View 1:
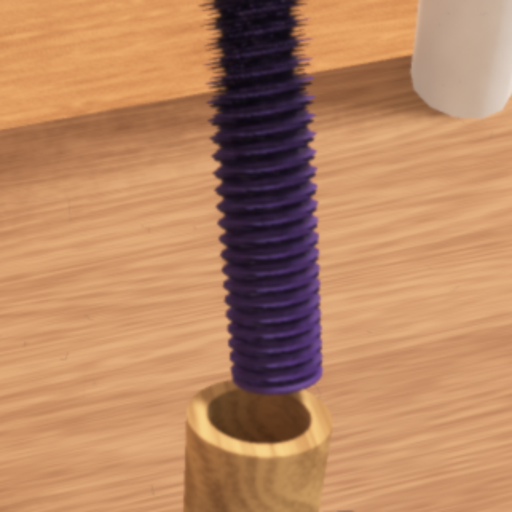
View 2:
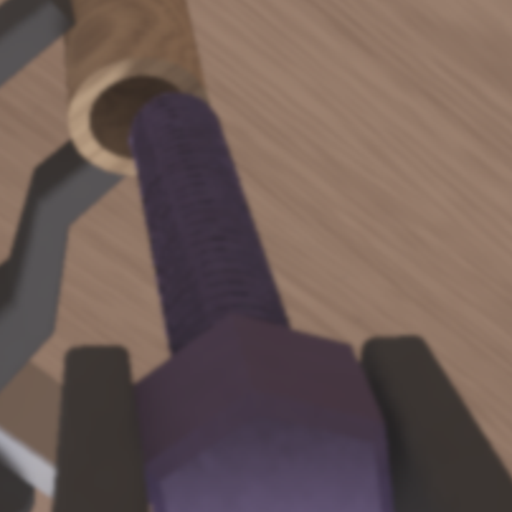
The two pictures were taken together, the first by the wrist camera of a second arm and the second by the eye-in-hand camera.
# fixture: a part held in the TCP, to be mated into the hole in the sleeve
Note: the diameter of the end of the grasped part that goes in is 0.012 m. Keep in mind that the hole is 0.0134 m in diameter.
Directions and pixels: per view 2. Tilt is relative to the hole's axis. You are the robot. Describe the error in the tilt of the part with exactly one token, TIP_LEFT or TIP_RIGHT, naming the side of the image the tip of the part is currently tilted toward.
TIP_LEFT
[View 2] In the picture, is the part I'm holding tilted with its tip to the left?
Yes
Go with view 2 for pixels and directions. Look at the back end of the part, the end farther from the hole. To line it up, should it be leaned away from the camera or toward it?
Away
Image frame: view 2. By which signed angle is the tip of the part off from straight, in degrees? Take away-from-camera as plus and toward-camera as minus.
+9.5°
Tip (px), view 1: x=276, y=376
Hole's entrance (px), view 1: x=258, y=414
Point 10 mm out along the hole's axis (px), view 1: x=265, y=345
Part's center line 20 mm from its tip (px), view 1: x=267, y=222
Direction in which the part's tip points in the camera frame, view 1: [0.14, 0.89, 0.43]
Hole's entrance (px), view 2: x=139, y=118
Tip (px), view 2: x=175, y=132
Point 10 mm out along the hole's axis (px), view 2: x=146, y=165
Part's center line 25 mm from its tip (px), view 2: x=201, y=233
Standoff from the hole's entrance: 3.6 mm
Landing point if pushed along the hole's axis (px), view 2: x=172, y=116
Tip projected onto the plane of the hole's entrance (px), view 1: x=274, y=400
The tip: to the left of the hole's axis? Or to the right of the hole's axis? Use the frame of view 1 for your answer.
Right
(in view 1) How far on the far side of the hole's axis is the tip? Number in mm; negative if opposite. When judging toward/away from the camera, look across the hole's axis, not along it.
3.8
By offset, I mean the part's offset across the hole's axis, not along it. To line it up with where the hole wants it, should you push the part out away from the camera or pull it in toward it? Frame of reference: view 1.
Pull in
